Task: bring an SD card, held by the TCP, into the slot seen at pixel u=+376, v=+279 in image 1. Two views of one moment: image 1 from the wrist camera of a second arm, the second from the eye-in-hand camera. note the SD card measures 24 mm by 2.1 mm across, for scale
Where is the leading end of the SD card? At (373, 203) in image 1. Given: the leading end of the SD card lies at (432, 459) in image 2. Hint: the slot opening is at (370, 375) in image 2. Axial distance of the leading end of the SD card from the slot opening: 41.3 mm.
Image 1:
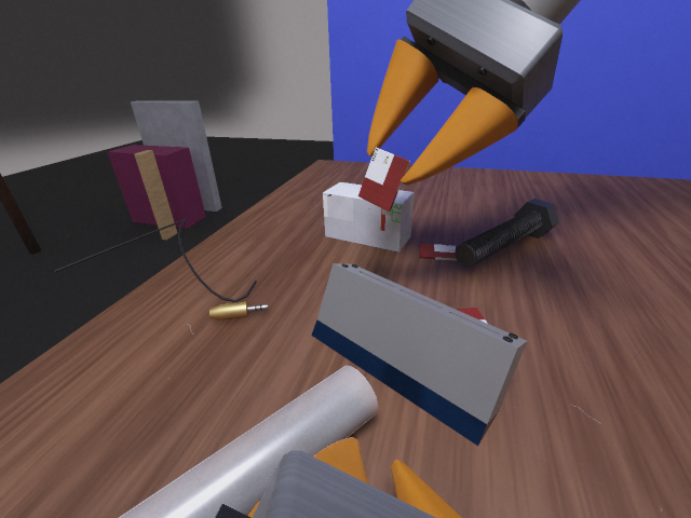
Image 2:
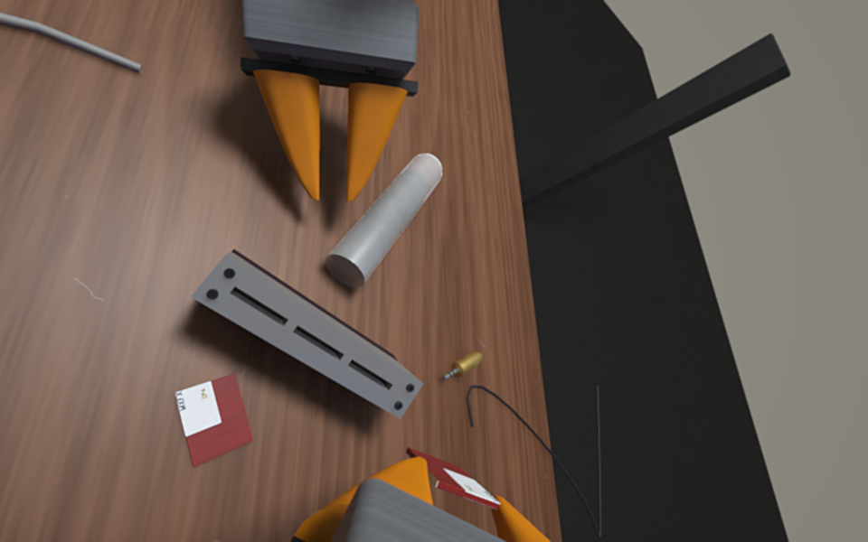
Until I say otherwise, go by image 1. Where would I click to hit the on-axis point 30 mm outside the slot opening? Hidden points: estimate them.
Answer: (391, 230)
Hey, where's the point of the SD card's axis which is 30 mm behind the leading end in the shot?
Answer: (391, 157)
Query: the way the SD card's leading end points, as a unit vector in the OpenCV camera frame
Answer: [-0.33, 0.87, 0.36]
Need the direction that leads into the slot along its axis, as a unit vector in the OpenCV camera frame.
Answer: [-0.27, 0.95, 0.17]
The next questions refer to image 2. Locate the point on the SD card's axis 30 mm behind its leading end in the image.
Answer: (466, 493)
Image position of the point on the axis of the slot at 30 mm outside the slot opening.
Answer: (391, 400)
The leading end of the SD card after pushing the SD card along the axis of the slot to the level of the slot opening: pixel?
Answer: (397, 414)
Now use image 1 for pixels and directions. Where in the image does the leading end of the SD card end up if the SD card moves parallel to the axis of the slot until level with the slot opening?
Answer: (355, 265)
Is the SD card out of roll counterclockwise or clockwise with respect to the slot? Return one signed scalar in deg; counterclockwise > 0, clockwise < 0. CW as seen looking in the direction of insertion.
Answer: 8
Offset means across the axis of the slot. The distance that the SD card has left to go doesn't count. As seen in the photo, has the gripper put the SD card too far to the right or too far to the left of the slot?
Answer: It has put it too far to the left.
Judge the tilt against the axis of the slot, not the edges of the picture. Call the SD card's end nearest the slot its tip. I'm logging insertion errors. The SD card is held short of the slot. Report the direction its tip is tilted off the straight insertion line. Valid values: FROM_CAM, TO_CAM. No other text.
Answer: FROM_CAM
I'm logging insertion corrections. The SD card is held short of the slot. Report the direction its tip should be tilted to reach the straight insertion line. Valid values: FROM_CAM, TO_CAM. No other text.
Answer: TO_CAM
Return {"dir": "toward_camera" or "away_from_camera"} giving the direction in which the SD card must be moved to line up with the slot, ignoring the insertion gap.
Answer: {"dir": "toward_camera"}
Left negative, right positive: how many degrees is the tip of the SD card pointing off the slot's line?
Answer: -5°
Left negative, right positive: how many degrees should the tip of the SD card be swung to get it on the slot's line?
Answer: 5°
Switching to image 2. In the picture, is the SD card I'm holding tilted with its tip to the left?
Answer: No
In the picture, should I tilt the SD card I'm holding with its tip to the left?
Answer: Yes
